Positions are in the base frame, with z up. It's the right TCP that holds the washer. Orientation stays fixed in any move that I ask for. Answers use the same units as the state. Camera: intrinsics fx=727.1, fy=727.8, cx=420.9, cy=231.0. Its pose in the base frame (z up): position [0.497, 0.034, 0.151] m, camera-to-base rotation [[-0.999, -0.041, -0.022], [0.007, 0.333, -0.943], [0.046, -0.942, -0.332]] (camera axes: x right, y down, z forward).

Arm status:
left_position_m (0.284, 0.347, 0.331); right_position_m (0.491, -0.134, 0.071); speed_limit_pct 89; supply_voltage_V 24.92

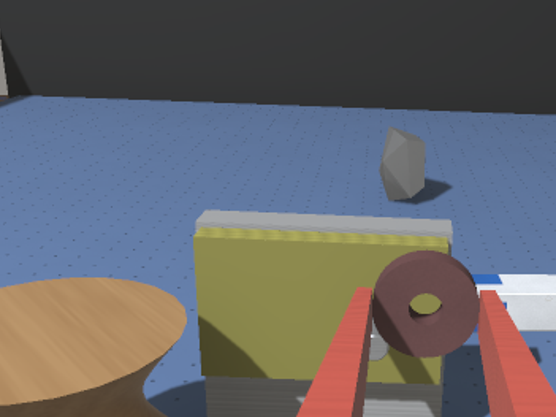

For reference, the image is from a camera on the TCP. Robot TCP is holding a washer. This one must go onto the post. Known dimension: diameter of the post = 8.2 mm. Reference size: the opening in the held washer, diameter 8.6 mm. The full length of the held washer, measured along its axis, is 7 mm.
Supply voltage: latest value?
24.92 V
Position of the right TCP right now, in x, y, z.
(0.491, -0.134, 0.071)
